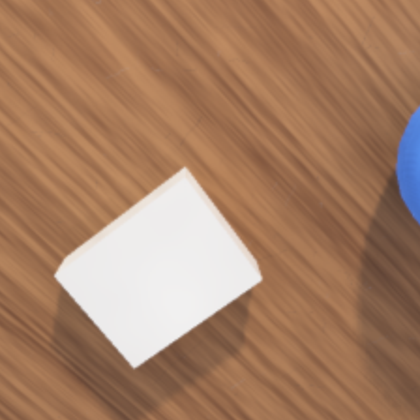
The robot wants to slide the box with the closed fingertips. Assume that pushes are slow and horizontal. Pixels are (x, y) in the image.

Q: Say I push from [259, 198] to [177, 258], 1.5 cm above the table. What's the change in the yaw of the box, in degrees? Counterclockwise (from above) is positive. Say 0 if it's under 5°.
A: 0
